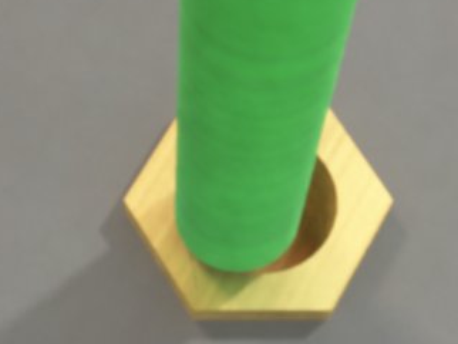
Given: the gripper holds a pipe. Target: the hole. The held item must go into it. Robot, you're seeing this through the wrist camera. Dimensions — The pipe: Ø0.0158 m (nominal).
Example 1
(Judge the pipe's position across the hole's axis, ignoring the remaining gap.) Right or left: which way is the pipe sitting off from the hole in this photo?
left
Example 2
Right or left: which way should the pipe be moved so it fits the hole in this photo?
right
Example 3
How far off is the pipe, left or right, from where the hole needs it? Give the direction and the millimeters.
3 mm left
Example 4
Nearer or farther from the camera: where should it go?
farther
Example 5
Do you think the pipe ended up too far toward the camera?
Yes
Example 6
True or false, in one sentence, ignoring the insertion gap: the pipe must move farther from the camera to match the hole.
True, it must move farther from the camera.
